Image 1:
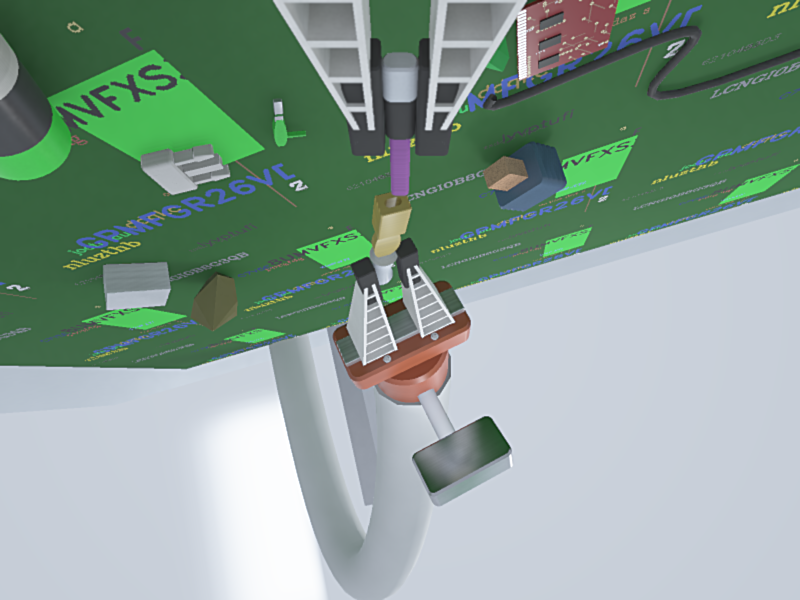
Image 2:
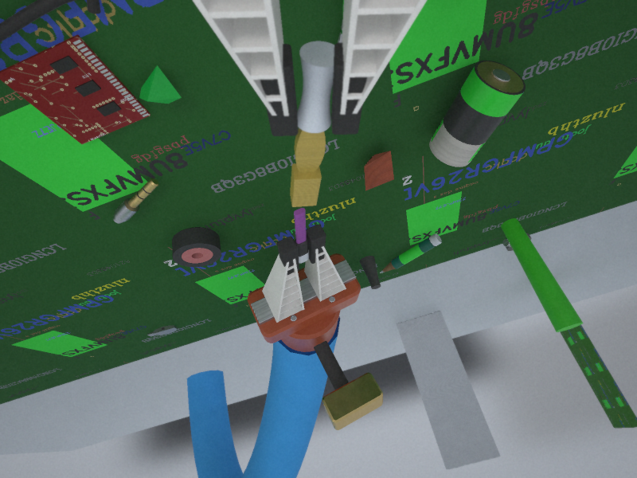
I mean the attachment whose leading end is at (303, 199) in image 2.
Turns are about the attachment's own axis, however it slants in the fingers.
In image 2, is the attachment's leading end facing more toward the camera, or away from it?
away
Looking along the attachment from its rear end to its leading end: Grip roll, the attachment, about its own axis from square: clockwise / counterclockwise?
counterclockwise
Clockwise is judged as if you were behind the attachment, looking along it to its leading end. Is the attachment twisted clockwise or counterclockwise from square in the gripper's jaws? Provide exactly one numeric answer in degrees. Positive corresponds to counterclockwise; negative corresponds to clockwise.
+7.6
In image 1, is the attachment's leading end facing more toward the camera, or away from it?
toward
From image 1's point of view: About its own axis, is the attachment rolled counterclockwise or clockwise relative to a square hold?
clockwise
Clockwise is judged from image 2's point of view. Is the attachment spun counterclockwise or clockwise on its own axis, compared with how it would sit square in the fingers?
counterclockwise
